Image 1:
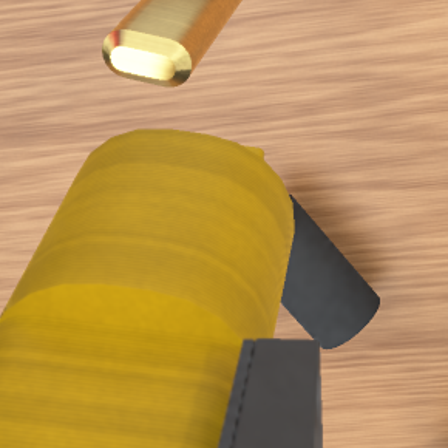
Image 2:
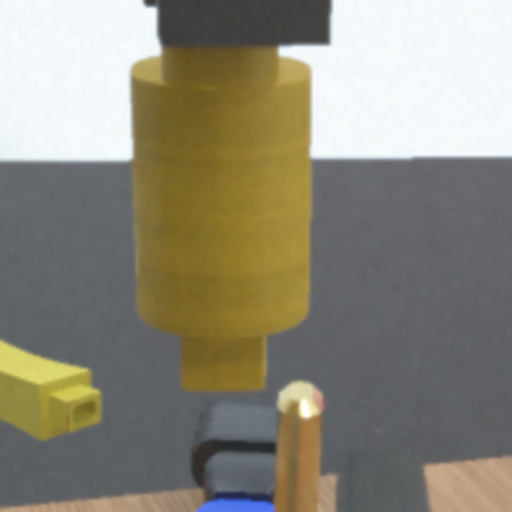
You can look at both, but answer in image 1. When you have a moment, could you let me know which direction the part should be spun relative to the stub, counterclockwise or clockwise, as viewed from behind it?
Clockwise
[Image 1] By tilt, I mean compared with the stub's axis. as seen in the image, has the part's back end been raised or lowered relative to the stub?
it's been lowered.
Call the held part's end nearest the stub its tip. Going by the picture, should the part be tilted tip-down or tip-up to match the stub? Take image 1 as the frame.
tip-down
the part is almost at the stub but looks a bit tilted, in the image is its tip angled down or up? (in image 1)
its tip is angled up.
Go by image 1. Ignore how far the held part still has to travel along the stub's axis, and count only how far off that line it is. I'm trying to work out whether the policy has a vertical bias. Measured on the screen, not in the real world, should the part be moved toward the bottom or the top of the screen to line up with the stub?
Top
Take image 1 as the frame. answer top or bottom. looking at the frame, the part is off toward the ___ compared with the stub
bottom
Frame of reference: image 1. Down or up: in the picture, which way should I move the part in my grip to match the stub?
up
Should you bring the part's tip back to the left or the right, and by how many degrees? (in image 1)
The right, 4°
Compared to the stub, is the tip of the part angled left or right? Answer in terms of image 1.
Left.
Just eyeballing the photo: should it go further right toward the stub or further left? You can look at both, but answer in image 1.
It should go further left.
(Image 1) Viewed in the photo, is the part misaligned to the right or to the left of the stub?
Right
